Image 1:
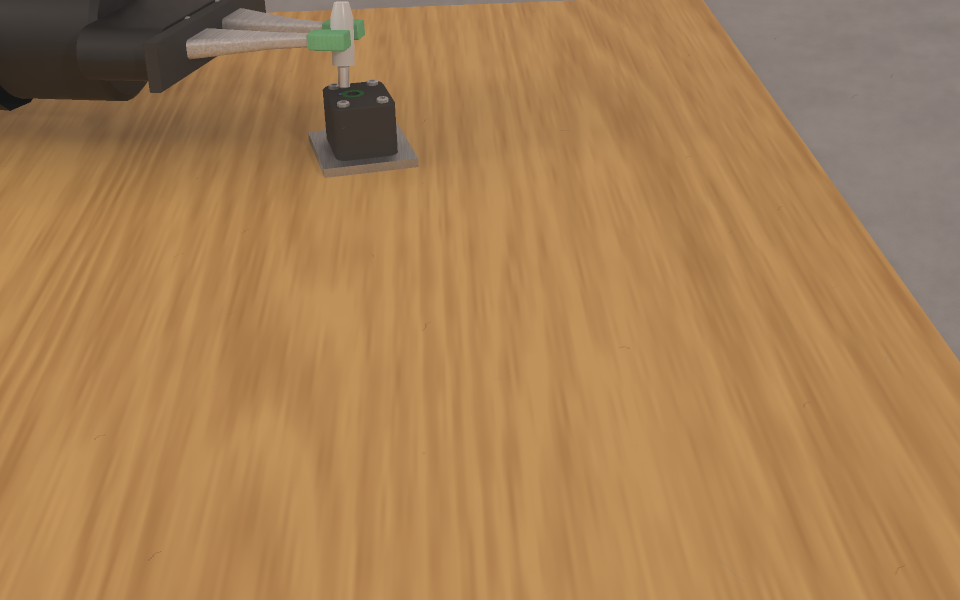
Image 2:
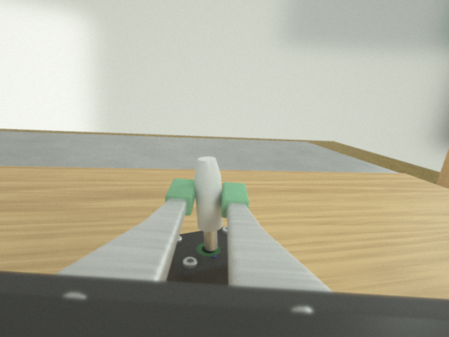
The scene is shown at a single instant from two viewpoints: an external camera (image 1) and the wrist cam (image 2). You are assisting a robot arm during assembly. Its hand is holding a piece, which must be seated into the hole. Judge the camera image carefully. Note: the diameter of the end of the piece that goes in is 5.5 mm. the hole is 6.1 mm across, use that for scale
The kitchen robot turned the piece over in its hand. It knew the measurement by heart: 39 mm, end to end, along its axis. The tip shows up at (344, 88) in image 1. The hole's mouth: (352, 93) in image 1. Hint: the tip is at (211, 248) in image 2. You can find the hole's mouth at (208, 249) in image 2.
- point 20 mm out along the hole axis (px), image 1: (349, 51)
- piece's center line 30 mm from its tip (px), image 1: (342, 23)
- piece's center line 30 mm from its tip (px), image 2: (207, 181)
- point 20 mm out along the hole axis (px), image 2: (212, 207)
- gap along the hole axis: 2.8 mm
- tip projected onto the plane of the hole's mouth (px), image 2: (210, 254)
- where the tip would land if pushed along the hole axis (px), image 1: (344, 94)
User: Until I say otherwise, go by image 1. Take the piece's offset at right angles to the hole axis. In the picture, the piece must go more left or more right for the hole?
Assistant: More right
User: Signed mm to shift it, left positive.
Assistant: -3.8 mm
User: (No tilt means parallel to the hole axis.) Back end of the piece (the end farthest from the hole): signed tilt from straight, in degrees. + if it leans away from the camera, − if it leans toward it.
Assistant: 8°
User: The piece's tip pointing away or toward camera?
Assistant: toward
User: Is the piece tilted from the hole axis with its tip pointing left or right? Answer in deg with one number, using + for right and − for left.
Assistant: -2
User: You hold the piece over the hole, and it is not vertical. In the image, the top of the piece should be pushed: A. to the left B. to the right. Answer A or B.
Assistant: A
